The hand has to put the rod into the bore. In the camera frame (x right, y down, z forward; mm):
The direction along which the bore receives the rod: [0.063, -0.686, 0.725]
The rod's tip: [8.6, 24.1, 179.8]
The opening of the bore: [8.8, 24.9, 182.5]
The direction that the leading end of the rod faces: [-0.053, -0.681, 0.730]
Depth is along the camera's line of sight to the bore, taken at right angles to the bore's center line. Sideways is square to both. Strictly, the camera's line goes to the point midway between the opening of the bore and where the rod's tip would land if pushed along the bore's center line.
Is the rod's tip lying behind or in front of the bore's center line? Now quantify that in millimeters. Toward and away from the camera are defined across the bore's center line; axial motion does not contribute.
in front, 2 mm

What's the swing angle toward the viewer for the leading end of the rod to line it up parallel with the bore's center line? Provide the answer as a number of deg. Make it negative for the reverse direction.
0

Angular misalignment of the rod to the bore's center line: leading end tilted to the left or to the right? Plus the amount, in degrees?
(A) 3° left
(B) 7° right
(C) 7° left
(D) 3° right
C
